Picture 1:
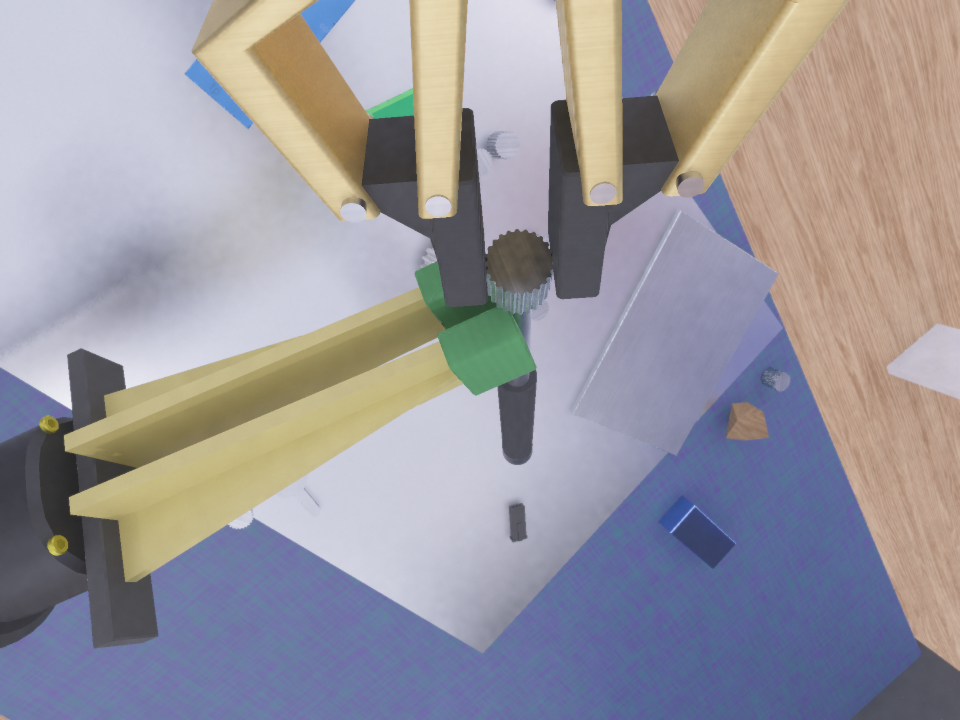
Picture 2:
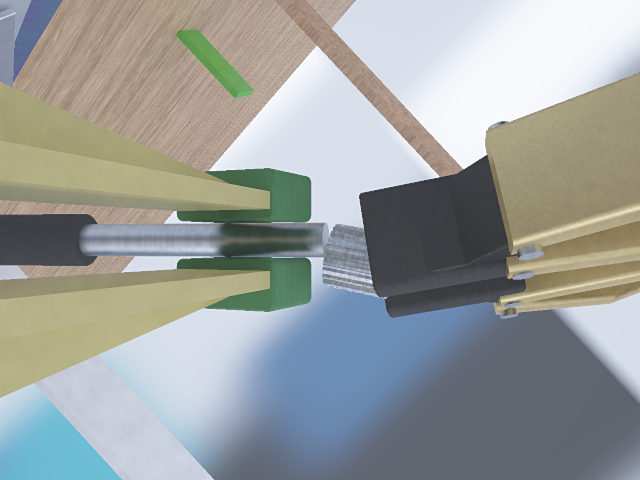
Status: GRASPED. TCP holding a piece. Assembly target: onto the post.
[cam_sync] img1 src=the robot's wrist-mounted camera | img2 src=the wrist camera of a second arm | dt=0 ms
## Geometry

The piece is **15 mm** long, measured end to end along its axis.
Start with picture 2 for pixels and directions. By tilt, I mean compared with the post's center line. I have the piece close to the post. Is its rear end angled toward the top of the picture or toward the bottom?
Bottom
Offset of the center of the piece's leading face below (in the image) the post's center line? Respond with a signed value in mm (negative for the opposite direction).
3.5
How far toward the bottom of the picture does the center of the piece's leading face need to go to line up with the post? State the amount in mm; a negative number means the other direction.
-3.5
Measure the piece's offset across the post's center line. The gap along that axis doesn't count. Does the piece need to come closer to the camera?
No.
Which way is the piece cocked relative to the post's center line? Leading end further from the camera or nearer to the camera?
Further
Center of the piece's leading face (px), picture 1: (518, 284)
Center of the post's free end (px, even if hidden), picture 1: (516, 275)
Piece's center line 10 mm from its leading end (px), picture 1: (519, 269)
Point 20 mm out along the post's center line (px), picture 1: (515, 226)
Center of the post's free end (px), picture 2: (326, 240)
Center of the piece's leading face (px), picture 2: (332, 254)
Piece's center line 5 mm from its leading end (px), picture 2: (351, 258)
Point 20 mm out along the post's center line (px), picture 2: (409, 240)
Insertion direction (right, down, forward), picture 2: [-0.98, 0.00, 0.21]
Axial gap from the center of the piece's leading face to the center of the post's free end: 1.6 mm
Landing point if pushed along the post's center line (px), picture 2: (325, 254)
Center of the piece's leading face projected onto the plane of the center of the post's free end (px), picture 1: (518, 288)
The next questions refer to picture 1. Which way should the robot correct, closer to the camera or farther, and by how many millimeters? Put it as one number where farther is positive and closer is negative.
+3.6 mm
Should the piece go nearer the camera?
No
